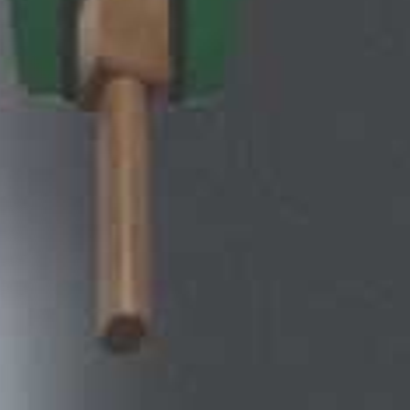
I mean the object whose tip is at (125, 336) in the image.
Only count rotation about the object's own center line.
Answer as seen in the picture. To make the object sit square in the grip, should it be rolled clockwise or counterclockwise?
Counterclockwise
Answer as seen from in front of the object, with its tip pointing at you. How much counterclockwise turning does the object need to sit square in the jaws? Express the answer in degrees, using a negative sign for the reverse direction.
20
